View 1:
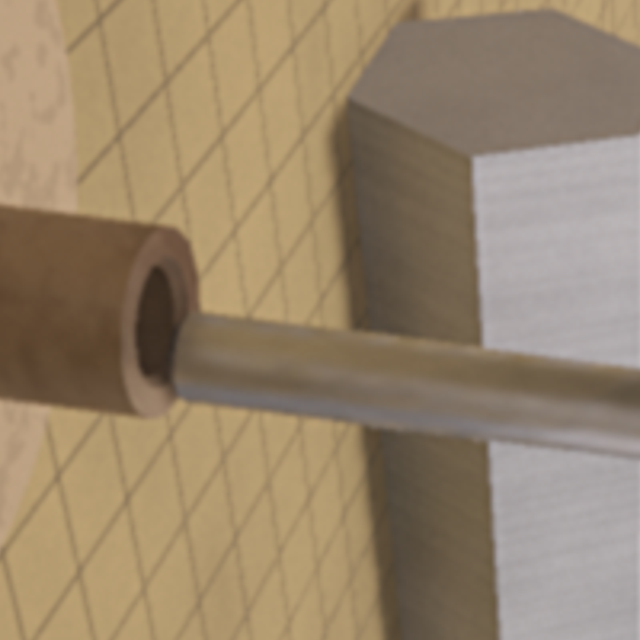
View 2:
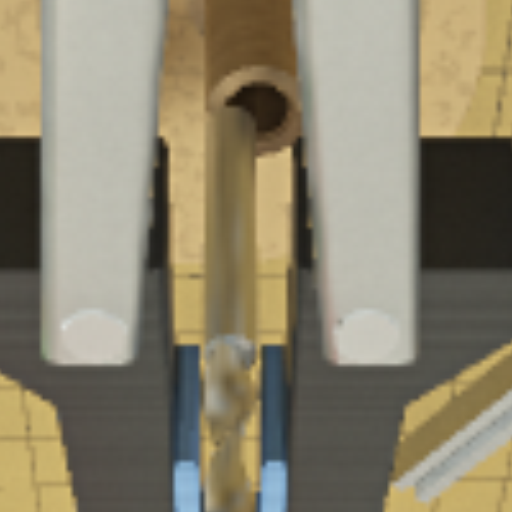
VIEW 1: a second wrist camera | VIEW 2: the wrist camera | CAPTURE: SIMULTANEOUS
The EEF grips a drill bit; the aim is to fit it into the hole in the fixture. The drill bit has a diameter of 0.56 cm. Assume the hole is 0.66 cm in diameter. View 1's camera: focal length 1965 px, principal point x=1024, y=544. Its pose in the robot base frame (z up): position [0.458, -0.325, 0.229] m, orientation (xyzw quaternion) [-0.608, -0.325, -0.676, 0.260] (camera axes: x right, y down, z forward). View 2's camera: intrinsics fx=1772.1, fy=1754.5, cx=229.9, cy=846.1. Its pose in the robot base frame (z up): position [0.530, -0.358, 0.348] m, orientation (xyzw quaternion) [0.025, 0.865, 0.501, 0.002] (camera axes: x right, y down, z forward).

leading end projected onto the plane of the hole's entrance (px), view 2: x=230, y=122
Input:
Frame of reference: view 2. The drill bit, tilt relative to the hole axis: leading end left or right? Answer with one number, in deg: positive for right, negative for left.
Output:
1
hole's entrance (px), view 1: x=162, y=322
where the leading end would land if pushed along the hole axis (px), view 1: x=177, y=355
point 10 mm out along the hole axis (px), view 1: x=335, y=344
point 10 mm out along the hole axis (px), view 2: x=261, y=174
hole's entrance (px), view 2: x=258, y=112
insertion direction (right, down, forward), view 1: [-0.99, -0.12, -0.05]
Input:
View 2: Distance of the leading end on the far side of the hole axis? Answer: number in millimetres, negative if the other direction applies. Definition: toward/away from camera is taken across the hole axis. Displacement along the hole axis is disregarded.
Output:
1
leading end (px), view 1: x=181, y=355
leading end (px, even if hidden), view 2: x=230, y=124
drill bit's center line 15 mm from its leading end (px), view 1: x=435, y=387
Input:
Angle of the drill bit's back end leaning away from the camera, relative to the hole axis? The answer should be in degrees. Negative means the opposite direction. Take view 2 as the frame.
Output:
2
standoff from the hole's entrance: 0 mm
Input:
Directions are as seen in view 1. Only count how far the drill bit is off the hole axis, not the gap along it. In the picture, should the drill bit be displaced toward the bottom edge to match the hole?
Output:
No
